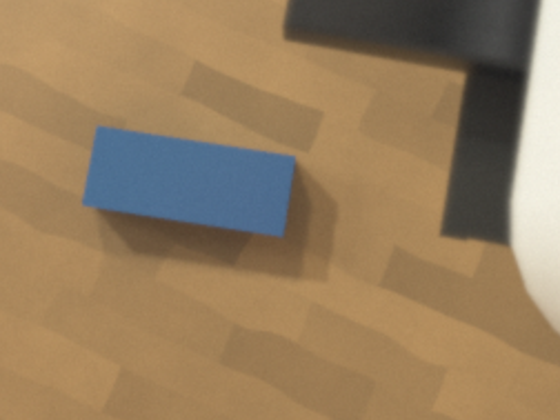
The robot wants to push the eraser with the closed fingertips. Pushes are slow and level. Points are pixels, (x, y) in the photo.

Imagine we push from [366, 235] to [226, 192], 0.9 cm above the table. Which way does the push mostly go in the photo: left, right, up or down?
left

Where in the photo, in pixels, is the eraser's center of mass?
[192, 181]

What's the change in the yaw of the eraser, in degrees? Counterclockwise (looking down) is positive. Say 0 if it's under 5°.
0
